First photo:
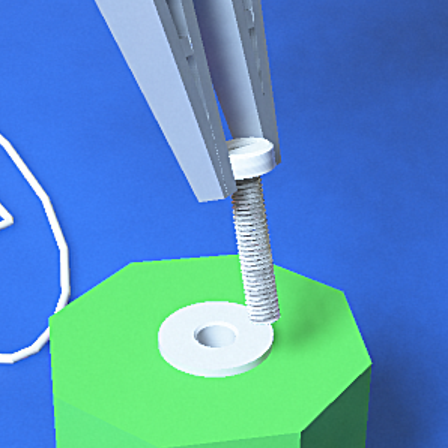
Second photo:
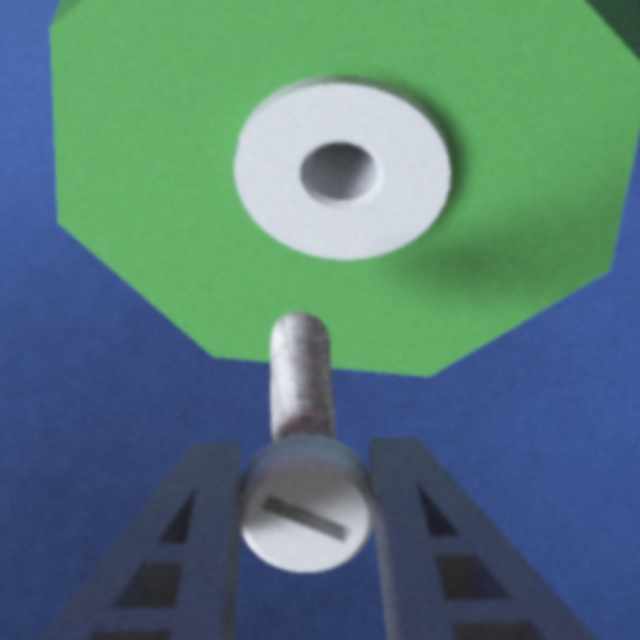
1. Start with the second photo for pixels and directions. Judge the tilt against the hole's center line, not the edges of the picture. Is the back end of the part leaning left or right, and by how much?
Right, 4°

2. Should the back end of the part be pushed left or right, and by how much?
Left, 4°

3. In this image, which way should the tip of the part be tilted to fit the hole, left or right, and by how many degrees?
Right, 4 degrees

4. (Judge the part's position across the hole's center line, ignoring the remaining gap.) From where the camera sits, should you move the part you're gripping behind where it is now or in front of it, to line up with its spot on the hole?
In front

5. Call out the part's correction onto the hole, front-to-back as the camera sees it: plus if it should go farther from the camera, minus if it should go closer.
-10.8 mm

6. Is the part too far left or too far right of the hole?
left

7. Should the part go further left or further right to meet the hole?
right

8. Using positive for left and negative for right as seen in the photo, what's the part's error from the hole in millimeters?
+2.1 mm

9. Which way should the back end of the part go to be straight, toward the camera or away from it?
Away from the camera, by 14°.

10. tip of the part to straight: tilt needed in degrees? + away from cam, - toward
-14°
